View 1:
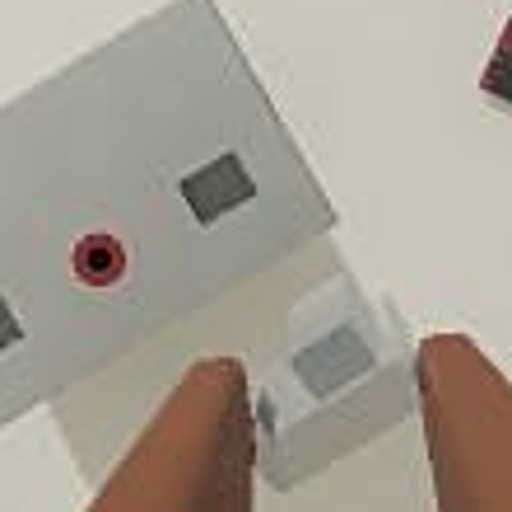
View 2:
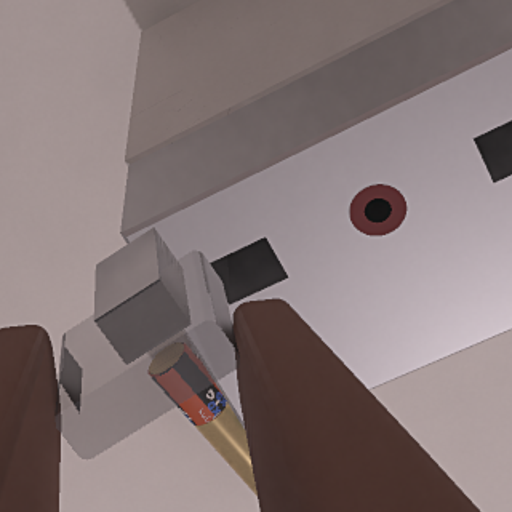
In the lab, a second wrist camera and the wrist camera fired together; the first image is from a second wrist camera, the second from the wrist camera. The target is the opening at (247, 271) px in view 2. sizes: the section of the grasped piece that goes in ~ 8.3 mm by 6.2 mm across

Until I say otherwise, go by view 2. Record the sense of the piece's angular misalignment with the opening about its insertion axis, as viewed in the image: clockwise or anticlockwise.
anticlockwise
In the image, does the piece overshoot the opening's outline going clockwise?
No.
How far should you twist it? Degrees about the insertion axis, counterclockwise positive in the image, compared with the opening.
-4
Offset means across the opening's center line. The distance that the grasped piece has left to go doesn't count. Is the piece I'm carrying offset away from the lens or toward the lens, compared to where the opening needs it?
It's offset toward the lens.
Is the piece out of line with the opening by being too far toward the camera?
Yes
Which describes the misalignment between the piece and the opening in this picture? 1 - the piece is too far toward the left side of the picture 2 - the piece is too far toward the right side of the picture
1
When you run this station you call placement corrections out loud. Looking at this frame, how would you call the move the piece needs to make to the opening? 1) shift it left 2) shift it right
2
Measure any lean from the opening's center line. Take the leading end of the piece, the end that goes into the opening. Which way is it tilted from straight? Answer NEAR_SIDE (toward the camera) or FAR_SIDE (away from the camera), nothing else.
FAR_SIDE
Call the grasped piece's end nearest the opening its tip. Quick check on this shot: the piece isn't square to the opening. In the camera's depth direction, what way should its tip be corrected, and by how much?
Toward the camera, 11°
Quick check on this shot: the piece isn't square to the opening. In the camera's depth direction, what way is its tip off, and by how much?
Away from the camera, 11°
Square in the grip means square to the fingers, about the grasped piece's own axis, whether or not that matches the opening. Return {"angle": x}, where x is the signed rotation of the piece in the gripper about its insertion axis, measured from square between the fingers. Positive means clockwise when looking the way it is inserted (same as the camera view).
{"angle": -28}
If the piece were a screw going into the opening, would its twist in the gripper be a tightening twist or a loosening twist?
It would be a loosening twist of 28 degrees.
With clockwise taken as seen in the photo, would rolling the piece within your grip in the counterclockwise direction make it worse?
Yes
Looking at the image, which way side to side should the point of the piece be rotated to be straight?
Right
